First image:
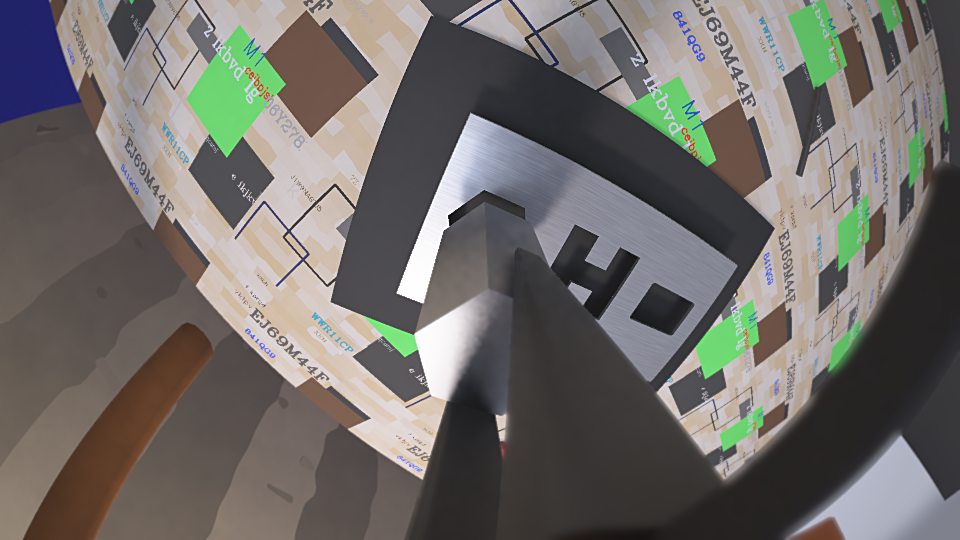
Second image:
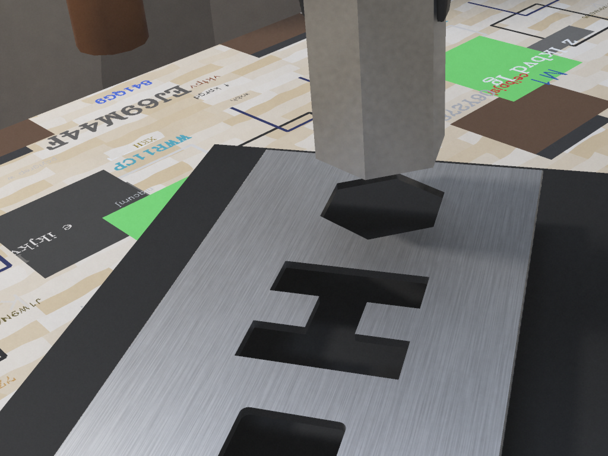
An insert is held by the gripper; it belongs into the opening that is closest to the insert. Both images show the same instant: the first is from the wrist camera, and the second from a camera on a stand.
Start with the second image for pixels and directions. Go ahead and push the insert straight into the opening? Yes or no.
Yes. It's lined up and straight, so guide it straight in.
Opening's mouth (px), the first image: (488, 232)
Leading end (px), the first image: (489, 249)
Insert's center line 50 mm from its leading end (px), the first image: (493, 315)
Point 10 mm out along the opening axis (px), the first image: (488, 240)
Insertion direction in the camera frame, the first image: [0.00, -0.44, 0.90]
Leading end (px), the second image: (380, 146)
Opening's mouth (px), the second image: (383, 204)
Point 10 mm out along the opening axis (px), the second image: (382, 177)
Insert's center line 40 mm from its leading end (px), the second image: (376, 22)
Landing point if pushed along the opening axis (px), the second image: (382, 203)
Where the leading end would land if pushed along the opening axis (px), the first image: (488, 232)
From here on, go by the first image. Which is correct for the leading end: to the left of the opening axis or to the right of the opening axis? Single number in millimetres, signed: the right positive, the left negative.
-0.1
